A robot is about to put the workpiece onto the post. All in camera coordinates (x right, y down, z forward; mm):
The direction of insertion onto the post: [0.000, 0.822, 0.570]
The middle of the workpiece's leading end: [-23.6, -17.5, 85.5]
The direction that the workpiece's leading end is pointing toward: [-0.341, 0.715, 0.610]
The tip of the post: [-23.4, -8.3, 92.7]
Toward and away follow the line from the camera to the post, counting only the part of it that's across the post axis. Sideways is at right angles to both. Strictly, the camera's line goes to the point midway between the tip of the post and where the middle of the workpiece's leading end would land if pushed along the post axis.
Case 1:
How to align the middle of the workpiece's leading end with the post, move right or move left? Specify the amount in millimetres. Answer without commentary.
0.3 mm right
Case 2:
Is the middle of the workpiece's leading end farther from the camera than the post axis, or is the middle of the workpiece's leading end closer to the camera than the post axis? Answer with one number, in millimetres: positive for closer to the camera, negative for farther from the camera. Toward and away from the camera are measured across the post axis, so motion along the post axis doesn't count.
+0.5
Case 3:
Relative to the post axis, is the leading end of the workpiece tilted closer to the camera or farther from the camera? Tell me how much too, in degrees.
11.3° farther
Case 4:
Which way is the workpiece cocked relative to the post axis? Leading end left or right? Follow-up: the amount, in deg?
17.5° left
